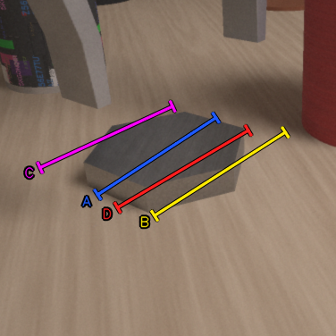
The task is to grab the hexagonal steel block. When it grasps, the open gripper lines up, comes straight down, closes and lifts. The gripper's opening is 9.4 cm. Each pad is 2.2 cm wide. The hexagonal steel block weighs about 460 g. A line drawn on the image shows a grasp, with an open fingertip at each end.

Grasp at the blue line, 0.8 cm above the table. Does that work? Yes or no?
Yes
